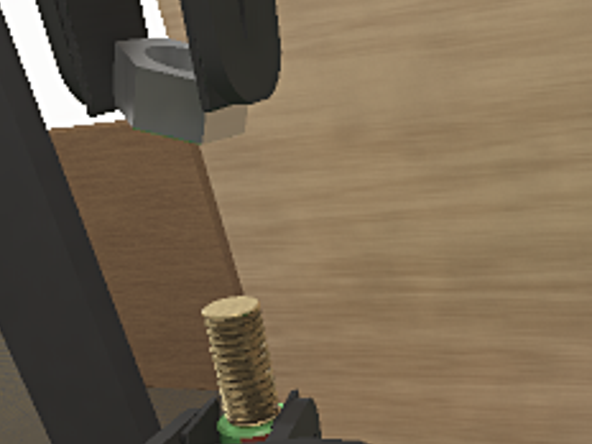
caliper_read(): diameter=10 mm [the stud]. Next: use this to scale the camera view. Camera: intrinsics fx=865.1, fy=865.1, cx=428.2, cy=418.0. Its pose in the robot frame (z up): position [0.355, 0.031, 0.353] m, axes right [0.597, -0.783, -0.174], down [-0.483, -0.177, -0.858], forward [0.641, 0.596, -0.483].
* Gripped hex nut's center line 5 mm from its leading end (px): (182, 84)
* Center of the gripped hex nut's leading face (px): (179, 119)

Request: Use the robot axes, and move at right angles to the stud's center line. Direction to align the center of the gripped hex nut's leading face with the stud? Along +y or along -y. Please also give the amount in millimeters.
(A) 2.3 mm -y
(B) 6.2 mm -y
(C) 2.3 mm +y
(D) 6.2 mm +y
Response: D
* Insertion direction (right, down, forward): [0.09, 0.88, 0.47]
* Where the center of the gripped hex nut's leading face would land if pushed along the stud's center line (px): (223, 325)

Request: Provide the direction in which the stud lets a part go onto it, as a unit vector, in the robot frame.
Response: [-0.07, 0.05, -1.00]

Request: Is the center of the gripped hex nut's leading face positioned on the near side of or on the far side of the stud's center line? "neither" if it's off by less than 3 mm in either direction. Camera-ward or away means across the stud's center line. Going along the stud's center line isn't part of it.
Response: Near side

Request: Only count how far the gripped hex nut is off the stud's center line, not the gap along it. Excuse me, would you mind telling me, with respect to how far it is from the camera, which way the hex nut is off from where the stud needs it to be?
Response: Too near the camera

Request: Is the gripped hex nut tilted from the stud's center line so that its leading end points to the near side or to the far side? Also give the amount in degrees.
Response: 13° to the far side

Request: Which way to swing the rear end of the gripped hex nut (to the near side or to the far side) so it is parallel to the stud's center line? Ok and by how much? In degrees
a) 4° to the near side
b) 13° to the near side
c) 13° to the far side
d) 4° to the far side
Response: c
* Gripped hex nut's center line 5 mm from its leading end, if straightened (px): (171, 82)
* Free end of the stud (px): (231, 305)
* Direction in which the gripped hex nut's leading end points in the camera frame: [-0.25, 0.79, 0.56]

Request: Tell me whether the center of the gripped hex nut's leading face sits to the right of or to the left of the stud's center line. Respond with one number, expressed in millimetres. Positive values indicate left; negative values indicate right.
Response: +1.8
